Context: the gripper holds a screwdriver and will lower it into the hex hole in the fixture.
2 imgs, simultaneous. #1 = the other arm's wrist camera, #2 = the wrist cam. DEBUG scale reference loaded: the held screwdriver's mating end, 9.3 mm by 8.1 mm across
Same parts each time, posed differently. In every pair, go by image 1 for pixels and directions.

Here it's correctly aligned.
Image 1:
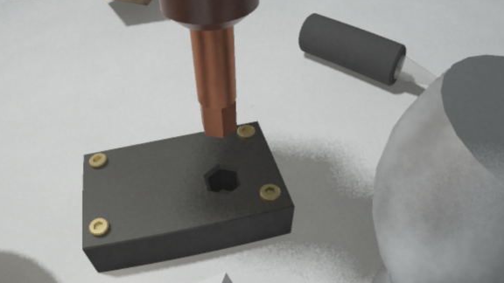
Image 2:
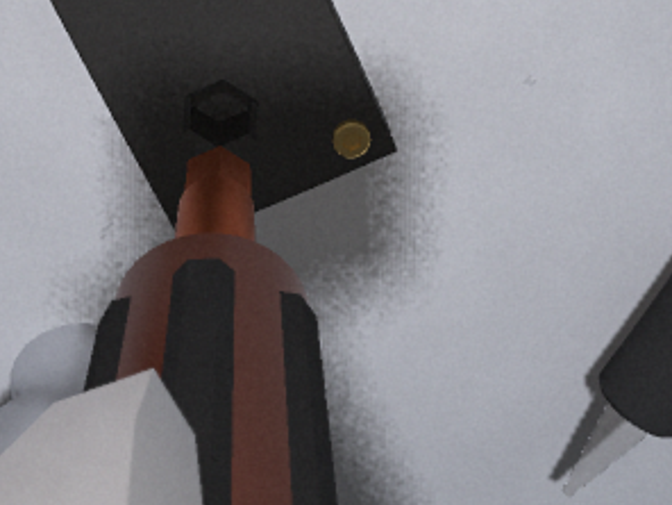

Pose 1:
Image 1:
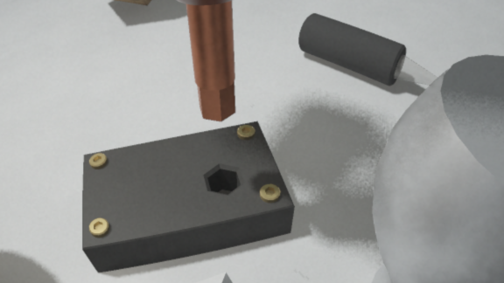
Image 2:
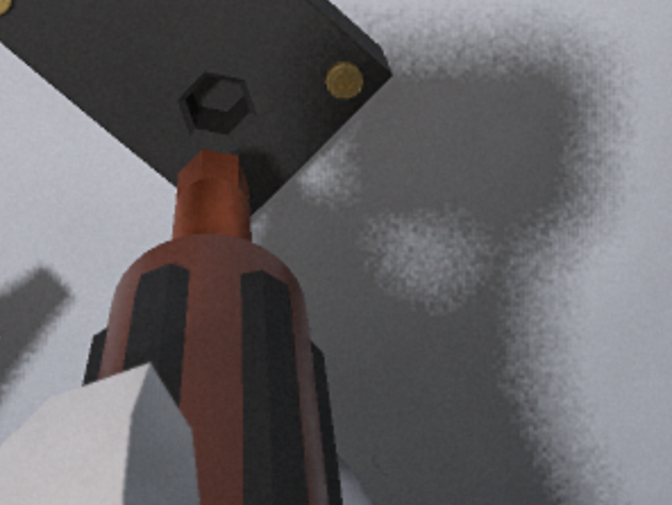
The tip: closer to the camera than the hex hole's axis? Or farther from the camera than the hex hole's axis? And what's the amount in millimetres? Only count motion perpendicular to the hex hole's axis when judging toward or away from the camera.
0.0 mm

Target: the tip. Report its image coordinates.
(217, 111)

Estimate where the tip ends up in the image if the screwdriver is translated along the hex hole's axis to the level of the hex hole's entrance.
(223, 179)

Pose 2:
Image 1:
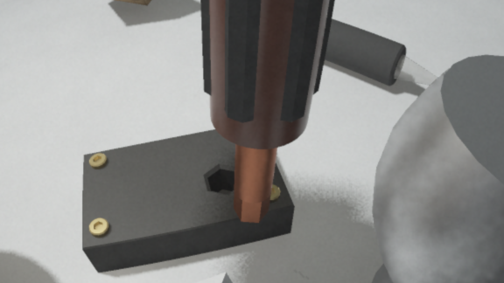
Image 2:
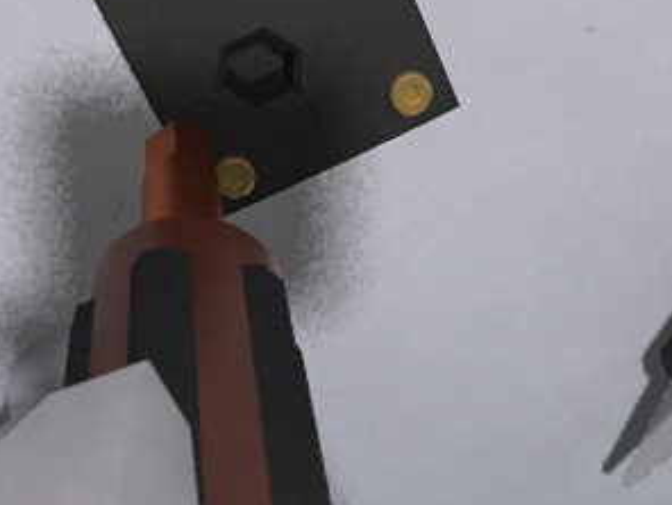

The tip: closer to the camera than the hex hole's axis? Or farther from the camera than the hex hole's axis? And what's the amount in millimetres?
Closer, 12.6 mm

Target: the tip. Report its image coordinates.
(250, 210)

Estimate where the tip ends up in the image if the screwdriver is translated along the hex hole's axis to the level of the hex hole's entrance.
(250, 213)

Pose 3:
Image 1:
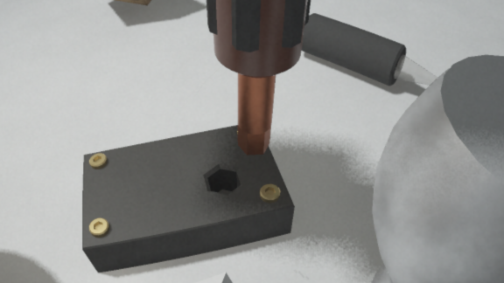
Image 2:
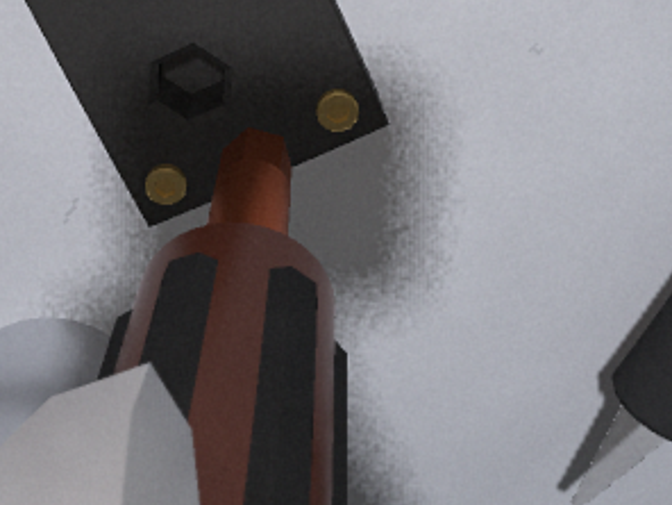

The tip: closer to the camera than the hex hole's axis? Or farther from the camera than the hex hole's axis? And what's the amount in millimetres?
Farther, 7.1 mm

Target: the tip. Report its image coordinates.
(253, 145)

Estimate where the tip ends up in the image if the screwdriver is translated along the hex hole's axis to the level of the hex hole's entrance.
(253, 159)

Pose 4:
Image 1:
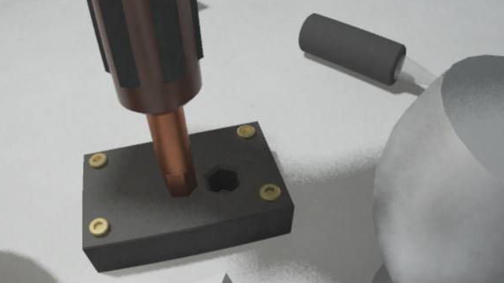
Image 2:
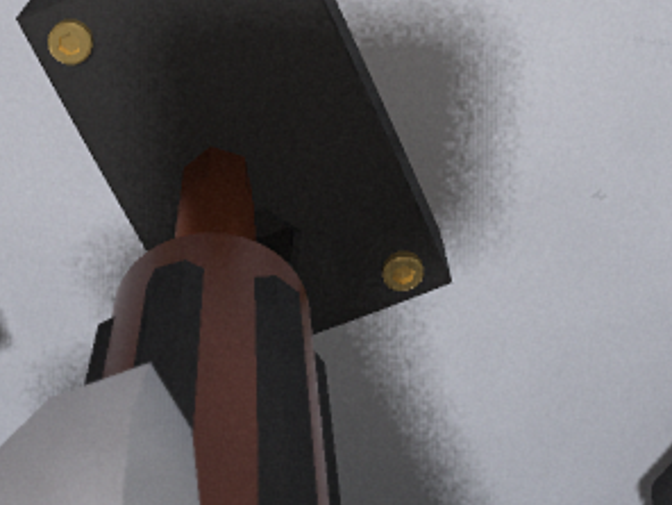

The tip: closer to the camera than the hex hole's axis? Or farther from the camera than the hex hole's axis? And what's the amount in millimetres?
Closer, 1.3 mm

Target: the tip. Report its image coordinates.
(181, 187)

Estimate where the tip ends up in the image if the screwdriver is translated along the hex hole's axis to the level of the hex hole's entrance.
(182, 188)
